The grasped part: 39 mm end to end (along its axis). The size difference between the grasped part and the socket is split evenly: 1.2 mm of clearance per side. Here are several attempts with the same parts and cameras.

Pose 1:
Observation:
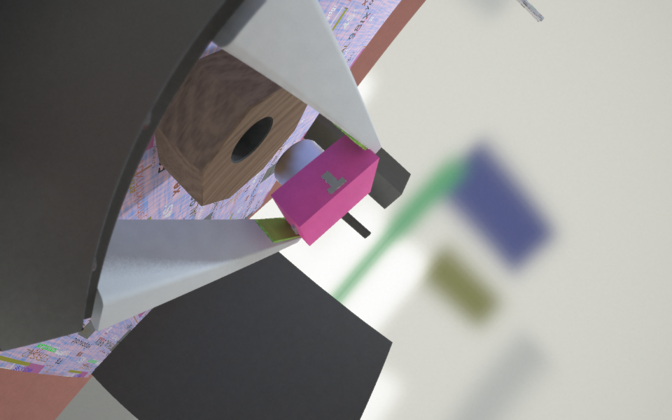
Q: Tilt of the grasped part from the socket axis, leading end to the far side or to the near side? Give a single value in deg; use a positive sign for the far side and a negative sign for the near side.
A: 17
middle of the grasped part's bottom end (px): (294, 159)
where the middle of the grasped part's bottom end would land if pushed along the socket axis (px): (261, 130)

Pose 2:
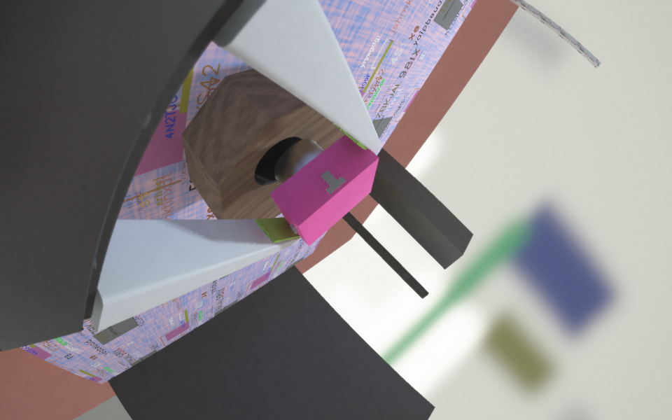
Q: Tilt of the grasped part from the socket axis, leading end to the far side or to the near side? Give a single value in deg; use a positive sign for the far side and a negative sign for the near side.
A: 0
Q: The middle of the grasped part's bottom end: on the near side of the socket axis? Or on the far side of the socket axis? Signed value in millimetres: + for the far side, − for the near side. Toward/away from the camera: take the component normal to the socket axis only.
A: 5.4
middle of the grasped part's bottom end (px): (294, 159)
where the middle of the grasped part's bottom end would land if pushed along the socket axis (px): (291, 156)

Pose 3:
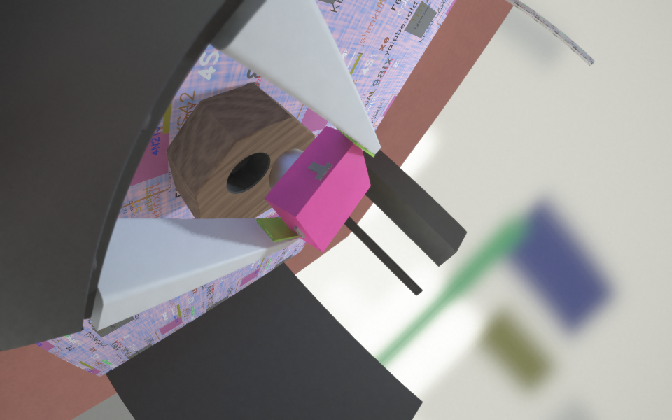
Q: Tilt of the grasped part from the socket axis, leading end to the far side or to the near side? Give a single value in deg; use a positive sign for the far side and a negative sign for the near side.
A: 16
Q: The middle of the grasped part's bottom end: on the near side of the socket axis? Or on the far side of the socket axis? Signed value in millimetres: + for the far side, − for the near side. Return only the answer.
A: -7.8
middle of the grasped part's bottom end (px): (287, 172)
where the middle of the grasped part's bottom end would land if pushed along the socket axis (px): (265, 149)

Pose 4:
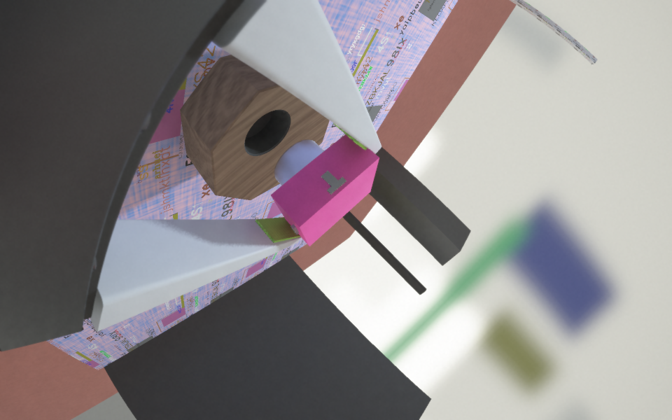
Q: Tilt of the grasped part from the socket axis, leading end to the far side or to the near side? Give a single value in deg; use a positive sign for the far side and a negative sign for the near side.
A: 0
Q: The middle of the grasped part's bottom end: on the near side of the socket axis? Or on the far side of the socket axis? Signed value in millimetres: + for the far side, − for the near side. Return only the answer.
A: 0.0
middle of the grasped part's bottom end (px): (294, 159)
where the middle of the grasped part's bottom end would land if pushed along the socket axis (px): (268, 133)

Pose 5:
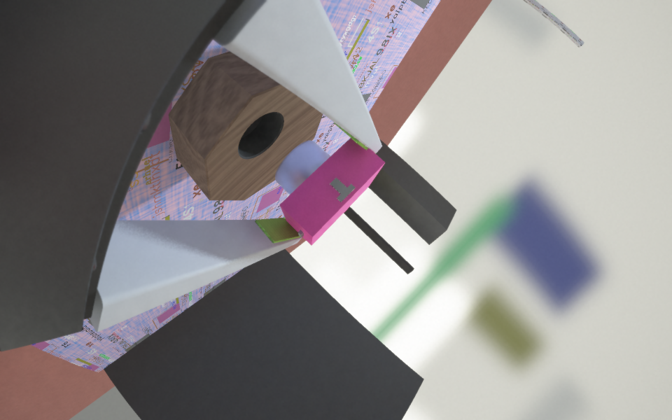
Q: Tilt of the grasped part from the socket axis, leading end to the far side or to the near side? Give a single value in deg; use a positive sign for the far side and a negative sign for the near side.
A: -4
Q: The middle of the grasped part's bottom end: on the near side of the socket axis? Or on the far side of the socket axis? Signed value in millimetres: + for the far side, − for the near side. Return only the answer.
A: -0.8
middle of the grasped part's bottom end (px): (294, 160)
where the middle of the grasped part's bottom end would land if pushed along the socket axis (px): (264, 132)

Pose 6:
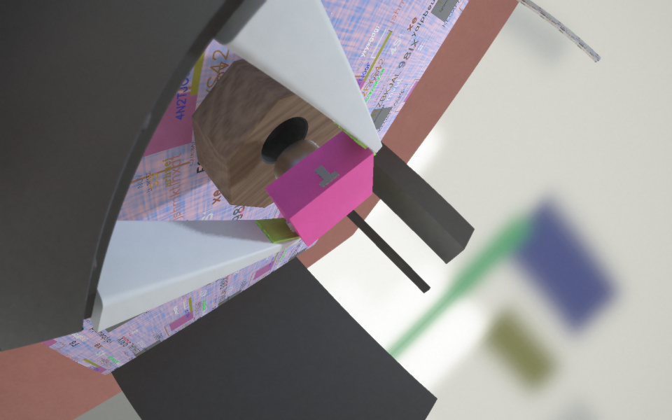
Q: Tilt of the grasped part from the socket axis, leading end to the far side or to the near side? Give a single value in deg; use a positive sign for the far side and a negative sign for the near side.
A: 8
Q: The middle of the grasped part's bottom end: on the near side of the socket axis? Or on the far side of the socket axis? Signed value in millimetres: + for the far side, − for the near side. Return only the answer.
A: 3.6
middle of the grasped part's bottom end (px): (294, 160)
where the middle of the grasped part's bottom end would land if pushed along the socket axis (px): (283, 148)

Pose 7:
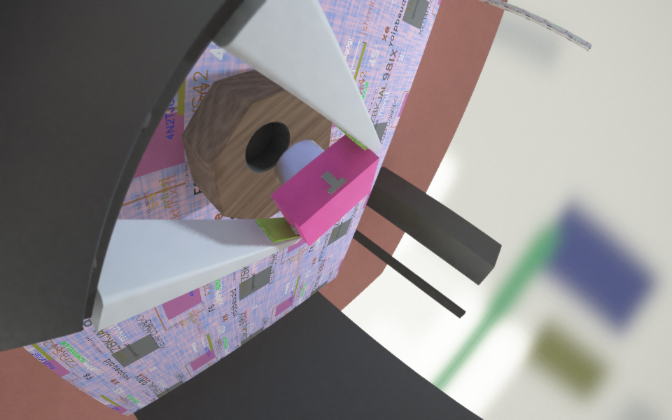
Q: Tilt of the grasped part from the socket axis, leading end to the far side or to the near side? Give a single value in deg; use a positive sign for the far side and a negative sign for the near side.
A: -9
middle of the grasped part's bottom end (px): (294, 159)
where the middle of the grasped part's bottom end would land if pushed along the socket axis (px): (271, 143)

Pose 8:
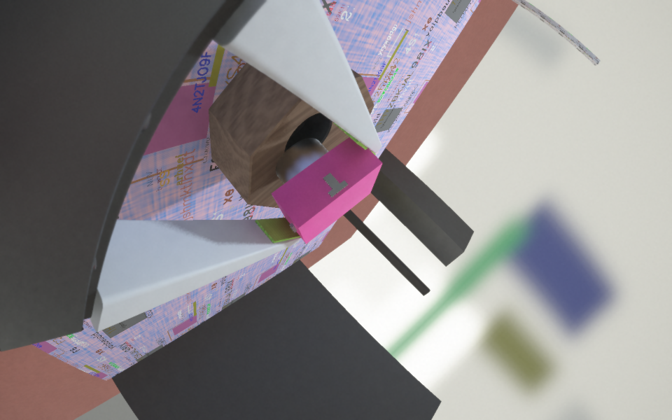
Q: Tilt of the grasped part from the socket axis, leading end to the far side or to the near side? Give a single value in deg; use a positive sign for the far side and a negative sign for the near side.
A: -2
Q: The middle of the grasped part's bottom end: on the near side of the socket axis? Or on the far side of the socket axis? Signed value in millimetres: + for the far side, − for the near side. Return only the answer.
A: 2.6
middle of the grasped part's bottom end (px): (296, 157)
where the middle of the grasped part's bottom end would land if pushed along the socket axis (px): (295, 155)
